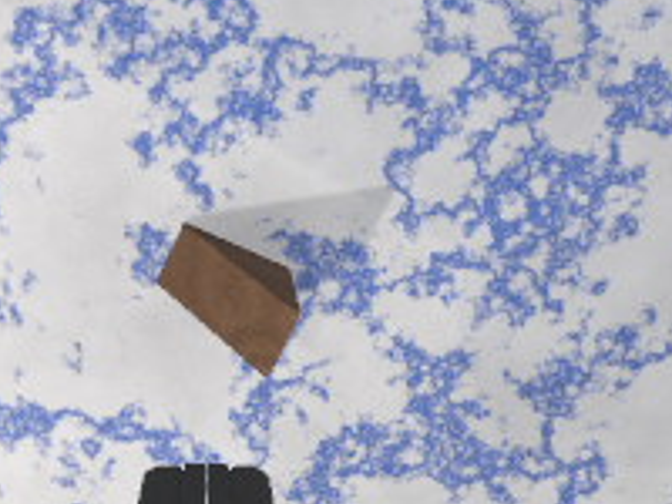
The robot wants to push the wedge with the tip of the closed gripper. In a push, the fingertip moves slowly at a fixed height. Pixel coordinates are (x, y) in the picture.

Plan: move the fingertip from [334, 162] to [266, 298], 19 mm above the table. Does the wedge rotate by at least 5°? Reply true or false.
true
